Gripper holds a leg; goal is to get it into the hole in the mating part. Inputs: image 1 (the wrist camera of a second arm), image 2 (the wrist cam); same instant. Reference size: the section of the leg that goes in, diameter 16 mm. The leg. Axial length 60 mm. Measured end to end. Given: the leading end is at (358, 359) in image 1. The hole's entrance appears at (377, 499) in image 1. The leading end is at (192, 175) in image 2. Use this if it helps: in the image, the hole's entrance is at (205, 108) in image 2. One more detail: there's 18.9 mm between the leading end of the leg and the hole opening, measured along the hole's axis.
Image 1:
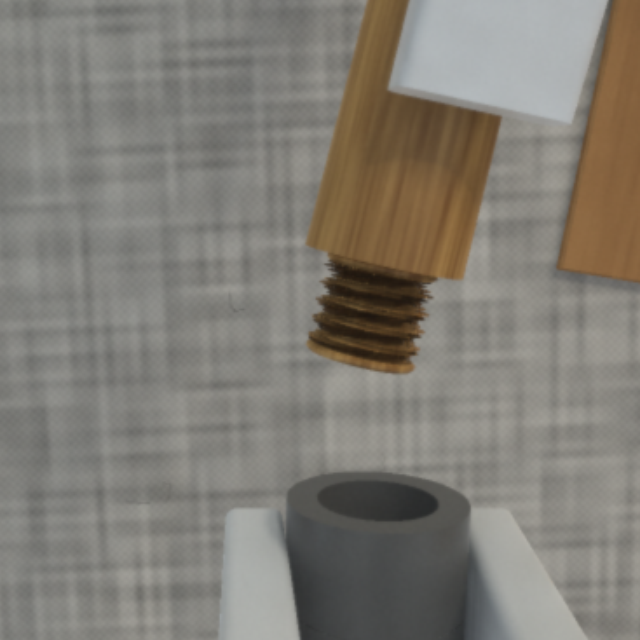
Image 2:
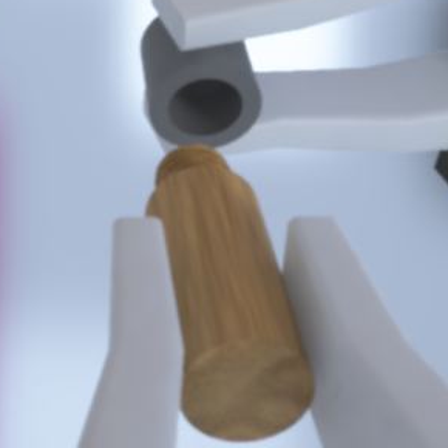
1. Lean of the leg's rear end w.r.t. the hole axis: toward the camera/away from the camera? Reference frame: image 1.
away

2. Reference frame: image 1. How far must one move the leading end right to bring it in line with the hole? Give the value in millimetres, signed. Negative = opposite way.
3

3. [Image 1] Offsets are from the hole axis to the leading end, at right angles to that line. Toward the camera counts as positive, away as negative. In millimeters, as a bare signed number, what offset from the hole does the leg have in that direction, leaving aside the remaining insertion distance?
-5

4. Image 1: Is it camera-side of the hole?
No.

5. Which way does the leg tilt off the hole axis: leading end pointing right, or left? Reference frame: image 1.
left

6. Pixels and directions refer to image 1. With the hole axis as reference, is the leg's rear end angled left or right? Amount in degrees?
right, 11.6 deg

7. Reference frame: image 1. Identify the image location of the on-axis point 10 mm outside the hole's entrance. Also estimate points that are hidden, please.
(379, 430)

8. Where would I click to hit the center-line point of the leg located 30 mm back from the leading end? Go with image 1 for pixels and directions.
(411, 146)

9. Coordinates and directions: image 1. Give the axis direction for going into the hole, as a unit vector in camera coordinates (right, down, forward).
[0.00, 0.98, 0.19]

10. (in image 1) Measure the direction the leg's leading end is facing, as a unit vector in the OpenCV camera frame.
[-0.21, 0.96, 0.17]

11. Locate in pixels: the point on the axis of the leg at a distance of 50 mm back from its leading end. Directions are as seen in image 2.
(234, 346)

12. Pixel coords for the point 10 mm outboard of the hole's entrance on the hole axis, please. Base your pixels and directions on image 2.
(211, 138)

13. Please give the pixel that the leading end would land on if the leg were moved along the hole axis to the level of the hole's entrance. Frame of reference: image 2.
(181, 116)

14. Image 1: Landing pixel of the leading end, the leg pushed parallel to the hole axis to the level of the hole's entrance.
(354, 487)
